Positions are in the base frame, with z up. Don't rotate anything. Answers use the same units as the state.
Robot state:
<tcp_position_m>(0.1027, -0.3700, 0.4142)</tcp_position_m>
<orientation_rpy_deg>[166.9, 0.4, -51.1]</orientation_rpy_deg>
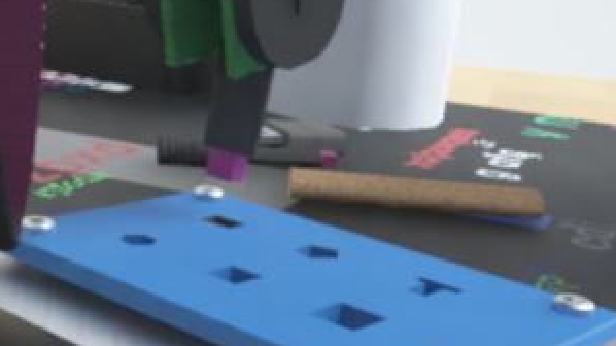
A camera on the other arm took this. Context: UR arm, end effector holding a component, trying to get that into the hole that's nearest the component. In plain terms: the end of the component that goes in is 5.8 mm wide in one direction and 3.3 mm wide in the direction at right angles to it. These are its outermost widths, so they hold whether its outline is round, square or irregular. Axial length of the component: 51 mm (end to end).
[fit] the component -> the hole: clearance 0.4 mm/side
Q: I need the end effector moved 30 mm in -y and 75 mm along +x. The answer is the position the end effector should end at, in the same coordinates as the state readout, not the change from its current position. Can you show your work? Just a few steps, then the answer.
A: Now at (0.1027, -0.3700, 0.4142)
Move by (0.0750, -0.0300, 0.0000)
x: 0.1027 + 0.0750 = 0.1777
y: -0.3700 - 0.0300 = -0.4000
z: 0.4142 + 0.0000 = 0.4142
Answer: (0.1777, -0.4000, 0.4142)
